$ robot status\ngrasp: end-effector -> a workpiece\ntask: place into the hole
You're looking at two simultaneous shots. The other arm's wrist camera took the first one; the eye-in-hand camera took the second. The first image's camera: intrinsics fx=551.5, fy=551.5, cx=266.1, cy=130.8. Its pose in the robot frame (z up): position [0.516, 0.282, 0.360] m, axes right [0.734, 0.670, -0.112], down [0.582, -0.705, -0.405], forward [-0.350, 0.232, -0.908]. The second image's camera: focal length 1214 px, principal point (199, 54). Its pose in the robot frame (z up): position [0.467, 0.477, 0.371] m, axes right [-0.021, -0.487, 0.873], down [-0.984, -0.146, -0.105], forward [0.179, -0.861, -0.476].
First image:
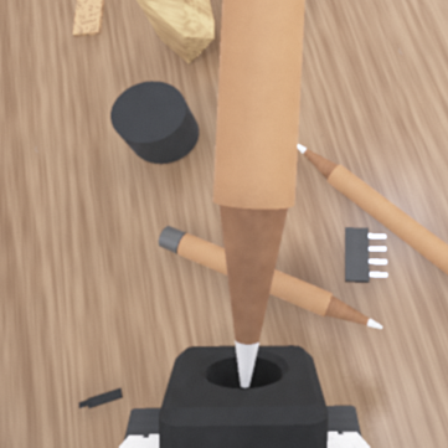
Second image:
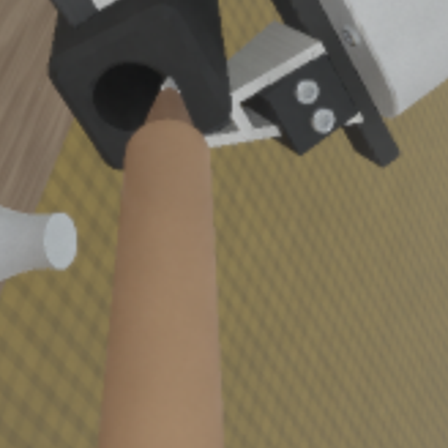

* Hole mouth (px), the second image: (130, 100)

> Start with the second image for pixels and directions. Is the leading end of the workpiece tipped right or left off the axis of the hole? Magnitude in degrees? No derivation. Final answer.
Right, 1 deg
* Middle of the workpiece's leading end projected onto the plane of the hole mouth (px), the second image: (169, 79)
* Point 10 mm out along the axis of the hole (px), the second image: (130, 123)

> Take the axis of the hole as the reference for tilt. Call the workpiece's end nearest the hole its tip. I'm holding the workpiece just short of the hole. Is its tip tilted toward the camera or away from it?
Away from the camera.

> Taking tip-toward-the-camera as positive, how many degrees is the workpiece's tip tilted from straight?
-2 degrees
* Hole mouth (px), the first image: (243, 367)

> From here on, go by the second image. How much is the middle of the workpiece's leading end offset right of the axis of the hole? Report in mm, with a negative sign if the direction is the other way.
+8

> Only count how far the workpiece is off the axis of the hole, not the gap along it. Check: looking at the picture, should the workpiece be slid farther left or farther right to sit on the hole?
Farther left
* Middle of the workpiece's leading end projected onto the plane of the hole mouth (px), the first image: (244, 389)
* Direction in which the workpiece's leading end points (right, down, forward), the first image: [-0.05, 1.00, 0.01]

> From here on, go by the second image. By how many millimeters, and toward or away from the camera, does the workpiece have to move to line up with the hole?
5 mm away from the camera.

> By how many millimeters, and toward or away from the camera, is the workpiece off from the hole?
5 mm toward the camera.
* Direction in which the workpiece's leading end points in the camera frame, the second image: [-0.01, -0.38, 0.92]
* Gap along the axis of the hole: 1 mm
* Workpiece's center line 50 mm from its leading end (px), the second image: (166, 204)
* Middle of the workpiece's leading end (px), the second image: (169, 80)
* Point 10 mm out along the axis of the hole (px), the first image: (244, 317)
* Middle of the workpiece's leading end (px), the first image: (245, 385)
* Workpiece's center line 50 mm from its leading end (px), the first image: (258, 112)

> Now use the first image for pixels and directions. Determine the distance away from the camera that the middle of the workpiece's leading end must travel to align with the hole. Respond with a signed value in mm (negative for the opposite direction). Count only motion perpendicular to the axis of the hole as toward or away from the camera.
+9

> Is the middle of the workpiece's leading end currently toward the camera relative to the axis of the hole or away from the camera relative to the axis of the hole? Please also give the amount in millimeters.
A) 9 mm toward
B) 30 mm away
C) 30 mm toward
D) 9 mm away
A

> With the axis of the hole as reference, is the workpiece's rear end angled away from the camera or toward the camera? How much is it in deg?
0 deg
